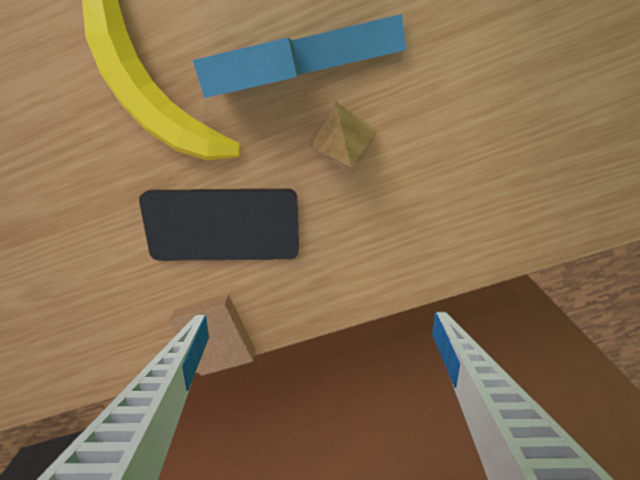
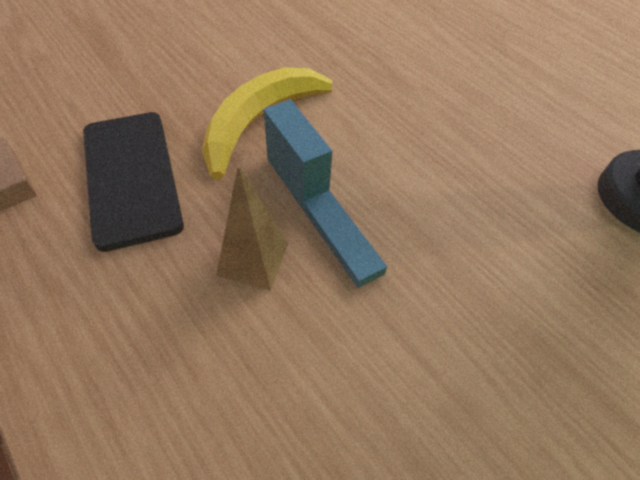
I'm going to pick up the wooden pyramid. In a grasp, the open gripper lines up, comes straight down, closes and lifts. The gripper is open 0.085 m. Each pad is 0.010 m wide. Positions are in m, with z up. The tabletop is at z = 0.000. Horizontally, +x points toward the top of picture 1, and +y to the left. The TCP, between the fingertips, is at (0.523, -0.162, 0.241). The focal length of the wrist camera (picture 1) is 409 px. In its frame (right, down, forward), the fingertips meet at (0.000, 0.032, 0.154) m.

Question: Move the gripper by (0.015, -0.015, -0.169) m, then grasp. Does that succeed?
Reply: No.
